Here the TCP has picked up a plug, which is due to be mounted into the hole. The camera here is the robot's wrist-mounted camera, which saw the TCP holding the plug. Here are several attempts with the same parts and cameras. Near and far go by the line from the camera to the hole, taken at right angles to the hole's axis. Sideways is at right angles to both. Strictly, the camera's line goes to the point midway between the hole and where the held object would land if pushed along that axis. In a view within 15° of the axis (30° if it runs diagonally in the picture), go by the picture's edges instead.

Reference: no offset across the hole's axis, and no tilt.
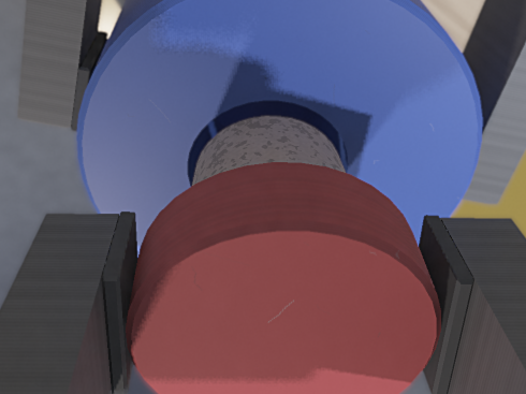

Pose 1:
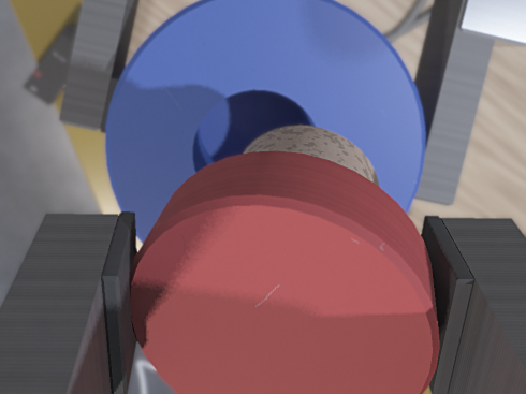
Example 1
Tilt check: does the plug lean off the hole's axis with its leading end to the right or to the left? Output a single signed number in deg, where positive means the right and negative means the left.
14
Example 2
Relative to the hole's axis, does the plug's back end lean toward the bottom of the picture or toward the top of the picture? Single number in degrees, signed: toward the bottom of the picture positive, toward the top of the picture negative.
15
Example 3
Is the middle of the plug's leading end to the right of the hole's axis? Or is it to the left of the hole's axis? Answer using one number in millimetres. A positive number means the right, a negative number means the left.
8.3
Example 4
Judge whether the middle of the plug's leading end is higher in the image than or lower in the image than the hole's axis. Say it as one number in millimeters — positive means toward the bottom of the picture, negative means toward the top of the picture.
-0.3
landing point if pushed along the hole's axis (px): (288, 152)

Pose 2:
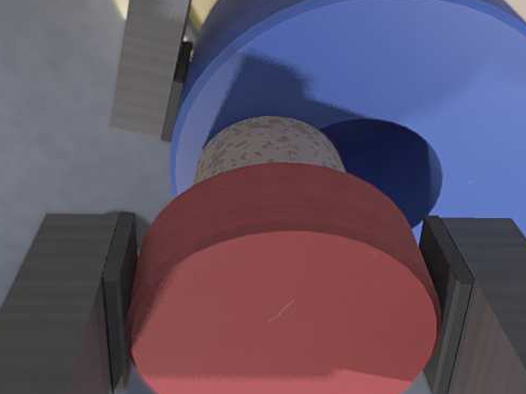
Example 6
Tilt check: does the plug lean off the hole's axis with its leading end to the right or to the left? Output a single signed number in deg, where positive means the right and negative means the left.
-3
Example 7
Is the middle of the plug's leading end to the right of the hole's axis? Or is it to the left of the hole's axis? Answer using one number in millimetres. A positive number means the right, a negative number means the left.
-18.5
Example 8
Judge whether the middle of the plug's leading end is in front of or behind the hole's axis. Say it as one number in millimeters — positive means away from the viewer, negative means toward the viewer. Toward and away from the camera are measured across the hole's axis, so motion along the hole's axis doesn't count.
-5.4
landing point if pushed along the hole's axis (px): (268, 175)

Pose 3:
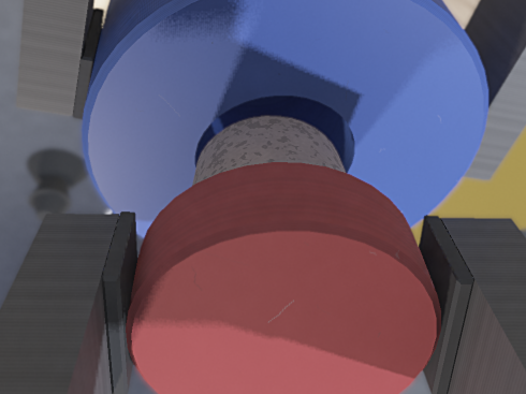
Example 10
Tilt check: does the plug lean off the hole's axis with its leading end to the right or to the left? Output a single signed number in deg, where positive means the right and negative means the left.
2
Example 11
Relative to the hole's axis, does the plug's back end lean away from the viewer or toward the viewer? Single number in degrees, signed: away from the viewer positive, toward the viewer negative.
-9
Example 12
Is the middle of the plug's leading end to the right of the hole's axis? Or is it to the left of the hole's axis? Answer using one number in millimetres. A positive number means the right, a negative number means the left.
-2.1
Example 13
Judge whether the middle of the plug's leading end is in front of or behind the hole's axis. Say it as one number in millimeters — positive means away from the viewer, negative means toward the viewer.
1.1
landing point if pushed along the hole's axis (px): (266, 163)

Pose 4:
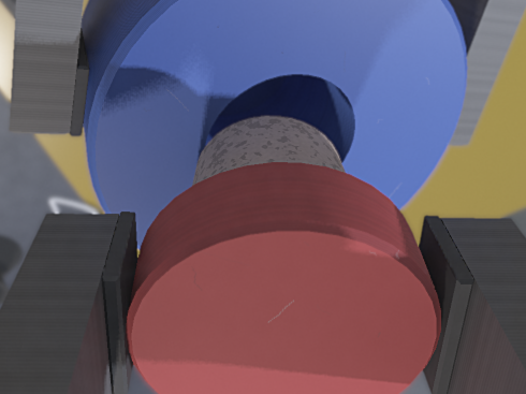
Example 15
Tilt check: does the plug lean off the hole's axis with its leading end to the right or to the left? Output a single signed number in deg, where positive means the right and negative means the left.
13
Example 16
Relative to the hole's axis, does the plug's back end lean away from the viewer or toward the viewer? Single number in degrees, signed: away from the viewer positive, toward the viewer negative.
-8
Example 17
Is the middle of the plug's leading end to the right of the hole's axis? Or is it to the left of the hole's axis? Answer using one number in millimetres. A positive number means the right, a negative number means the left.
-5.9
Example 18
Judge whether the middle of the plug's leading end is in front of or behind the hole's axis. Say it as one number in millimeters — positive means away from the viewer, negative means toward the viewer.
1.7
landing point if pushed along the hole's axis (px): (260, 163)

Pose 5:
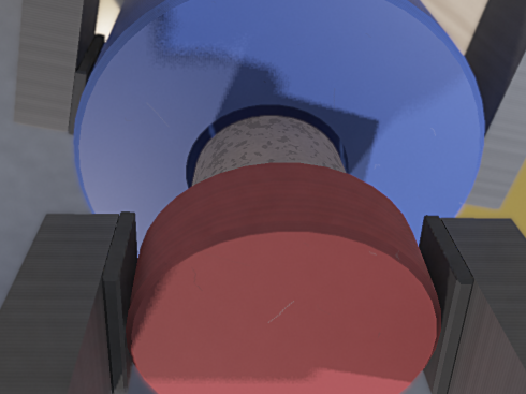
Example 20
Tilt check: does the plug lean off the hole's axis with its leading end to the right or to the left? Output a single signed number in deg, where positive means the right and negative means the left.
0
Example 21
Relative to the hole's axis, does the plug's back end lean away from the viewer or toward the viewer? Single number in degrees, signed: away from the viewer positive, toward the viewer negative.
0
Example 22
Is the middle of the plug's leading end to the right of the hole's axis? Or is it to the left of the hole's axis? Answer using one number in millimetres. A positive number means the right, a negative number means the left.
0.2
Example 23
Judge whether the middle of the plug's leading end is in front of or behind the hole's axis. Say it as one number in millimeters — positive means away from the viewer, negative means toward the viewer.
0.1
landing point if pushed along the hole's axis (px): (268, 174)

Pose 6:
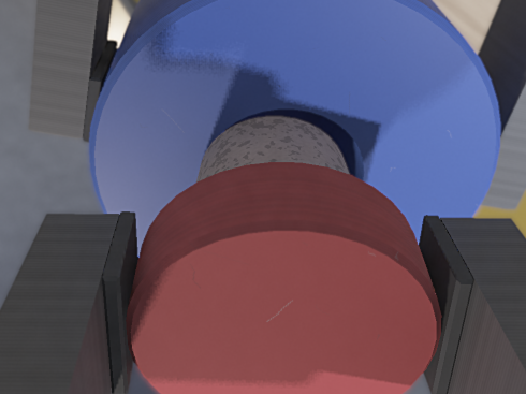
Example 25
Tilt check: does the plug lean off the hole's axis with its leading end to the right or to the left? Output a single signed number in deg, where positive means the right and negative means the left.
1
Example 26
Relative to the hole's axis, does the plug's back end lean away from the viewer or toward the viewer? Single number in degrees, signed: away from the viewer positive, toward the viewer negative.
0
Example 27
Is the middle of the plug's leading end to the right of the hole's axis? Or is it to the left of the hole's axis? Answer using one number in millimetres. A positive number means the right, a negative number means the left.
-2.1
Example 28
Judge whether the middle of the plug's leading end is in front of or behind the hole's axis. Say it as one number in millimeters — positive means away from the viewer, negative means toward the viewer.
-0.8
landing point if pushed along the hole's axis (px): (272, 176)

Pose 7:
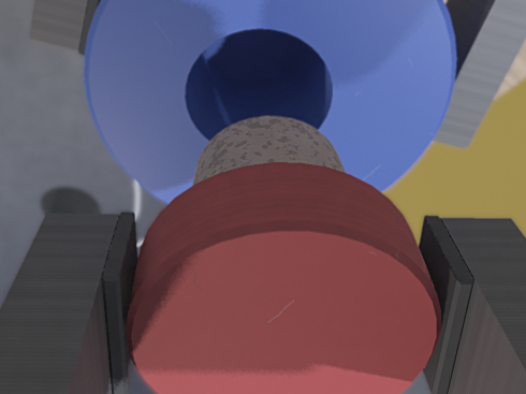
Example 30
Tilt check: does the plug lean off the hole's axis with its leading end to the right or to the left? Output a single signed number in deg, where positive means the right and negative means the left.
0
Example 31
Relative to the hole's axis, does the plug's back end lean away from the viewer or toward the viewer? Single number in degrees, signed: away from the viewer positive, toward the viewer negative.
0
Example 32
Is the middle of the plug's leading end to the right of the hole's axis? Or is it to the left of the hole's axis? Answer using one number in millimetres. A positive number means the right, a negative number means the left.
0.7
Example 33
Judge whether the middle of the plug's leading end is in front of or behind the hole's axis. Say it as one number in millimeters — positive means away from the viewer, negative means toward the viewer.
8.1
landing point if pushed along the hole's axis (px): (264, 125)
